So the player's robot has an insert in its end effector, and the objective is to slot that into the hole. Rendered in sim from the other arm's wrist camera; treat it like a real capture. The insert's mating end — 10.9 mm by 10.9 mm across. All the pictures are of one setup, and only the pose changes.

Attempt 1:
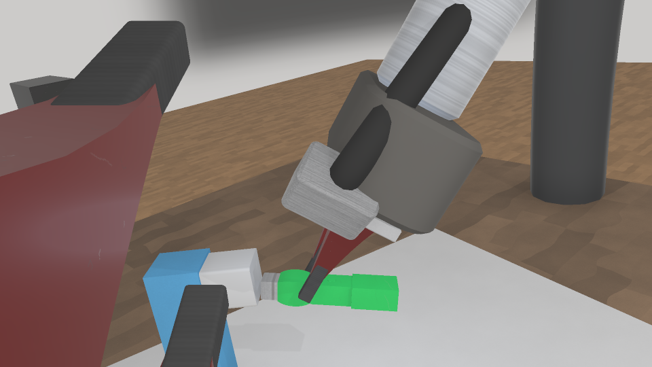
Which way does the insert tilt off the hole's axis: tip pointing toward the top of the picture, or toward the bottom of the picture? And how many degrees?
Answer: 9° up
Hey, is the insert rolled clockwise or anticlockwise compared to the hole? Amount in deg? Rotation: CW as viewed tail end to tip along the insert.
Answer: 4° clockwise
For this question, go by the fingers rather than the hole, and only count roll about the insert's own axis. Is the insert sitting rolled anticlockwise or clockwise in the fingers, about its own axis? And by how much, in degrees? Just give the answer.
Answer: 0°
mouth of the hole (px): [256, 276]
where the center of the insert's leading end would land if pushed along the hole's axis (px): [258, 286]
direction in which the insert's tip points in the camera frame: [-1.00, -0.05, 0.05]
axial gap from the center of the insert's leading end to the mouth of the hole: 2.2 mm

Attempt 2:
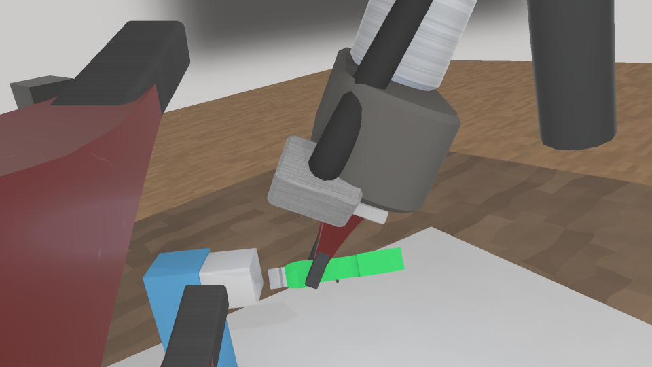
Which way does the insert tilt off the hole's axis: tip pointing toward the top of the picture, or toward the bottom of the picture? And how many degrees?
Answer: 3° down
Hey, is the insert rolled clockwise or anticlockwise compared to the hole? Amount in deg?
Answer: 30° clockwise
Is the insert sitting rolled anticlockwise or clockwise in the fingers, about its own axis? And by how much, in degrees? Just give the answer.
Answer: 30° clockwise
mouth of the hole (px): [256, 276]
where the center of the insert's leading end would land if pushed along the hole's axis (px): [259, 280]
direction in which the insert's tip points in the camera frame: [-0.99, 0.15, -0.03]
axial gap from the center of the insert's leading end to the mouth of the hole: 6.2 mm

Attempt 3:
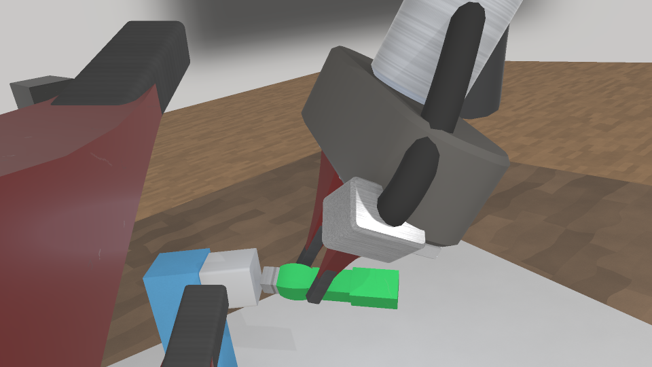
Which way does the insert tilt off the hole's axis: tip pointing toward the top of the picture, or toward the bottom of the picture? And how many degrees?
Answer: 9° up
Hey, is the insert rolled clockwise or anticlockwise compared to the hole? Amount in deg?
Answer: 31° anticlockwise
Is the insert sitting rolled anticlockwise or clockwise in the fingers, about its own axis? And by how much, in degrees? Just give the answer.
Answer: 21° anticlockwise
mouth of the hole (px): [256, 276]
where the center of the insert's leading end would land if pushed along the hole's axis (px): [258, 280]
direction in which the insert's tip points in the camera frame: [-0.98, -0.04, 0.18]
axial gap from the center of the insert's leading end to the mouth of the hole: 3.0 mm

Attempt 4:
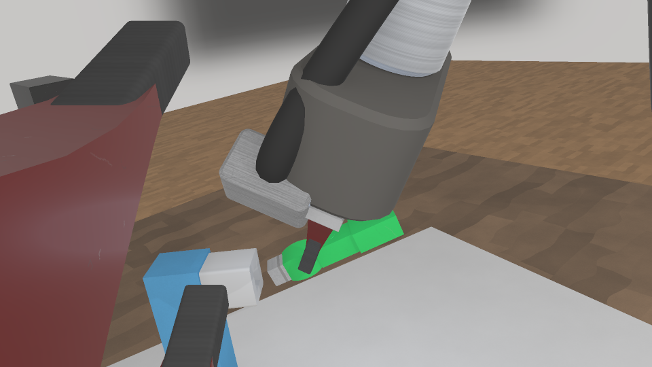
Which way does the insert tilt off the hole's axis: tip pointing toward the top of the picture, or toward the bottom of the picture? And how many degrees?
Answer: 18° down
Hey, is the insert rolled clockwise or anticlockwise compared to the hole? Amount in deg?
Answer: 6° anticlockwise
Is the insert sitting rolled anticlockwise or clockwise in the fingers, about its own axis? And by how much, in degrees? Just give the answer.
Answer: 5° anticlockwise
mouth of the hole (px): [256, 276]
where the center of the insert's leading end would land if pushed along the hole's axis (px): [255, 274]
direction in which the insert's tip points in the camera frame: [-0.91, 0.42, 0.08]
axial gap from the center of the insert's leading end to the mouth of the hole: 8.8 mm

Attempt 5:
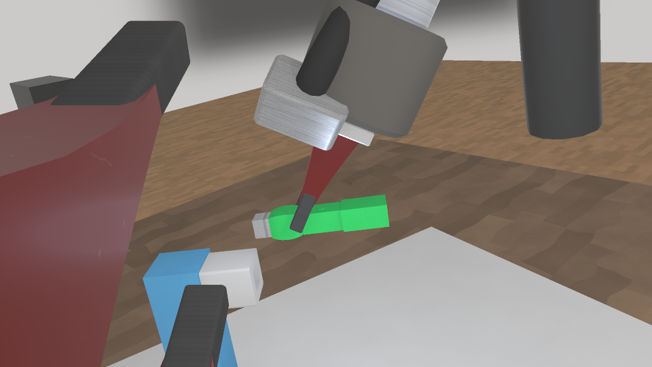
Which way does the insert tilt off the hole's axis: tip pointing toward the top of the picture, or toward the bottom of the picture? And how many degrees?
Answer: 1° down
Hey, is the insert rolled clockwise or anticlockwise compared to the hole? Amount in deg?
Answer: 3° clockwise
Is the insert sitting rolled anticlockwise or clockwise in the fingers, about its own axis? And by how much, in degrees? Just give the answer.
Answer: 0°
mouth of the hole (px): [256, 276]
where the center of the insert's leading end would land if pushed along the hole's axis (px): [253, 226]
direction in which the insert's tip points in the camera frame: [-0.99, 0.13, 0.10]
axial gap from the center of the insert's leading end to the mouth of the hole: 1.0 mm

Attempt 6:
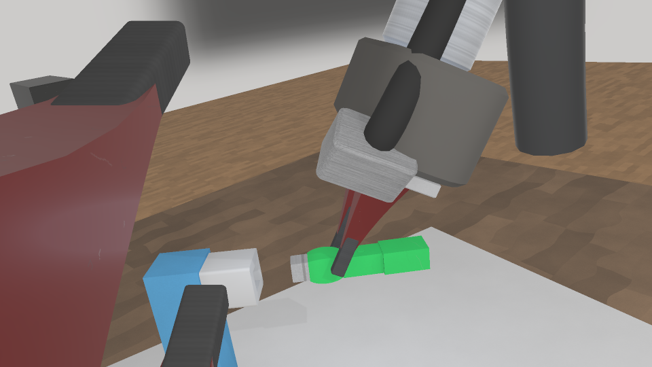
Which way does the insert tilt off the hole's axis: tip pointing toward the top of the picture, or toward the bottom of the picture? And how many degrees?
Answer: 2° down
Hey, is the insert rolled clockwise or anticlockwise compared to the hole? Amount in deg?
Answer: 2° clockwise
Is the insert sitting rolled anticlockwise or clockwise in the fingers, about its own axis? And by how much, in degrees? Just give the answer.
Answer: 0°
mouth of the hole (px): [256, 276]
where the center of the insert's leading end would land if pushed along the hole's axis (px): [255, 272]
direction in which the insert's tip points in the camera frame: [-0.99, 0.12, -0.03]
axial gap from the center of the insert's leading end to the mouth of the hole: 20.0 mm

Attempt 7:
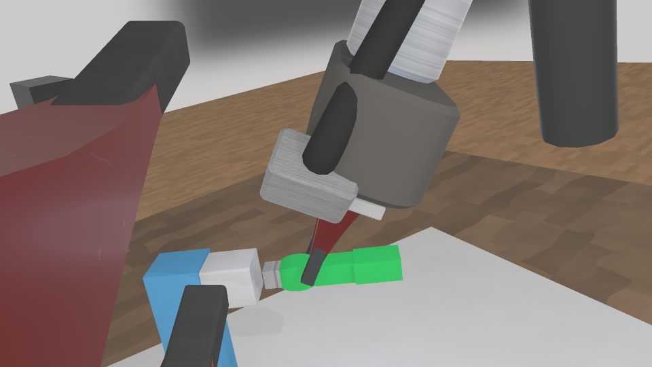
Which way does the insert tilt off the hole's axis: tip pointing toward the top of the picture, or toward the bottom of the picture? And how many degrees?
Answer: 0°
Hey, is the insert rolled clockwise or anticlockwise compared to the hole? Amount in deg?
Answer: 0°
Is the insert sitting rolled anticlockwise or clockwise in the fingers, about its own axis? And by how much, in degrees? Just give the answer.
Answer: 0°
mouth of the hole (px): [256, 276]
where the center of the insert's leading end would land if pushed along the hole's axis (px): [256, 276]
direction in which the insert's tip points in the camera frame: [-0.99, 0.11, 0.08]
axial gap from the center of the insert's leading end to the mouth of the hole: 4.7 mm
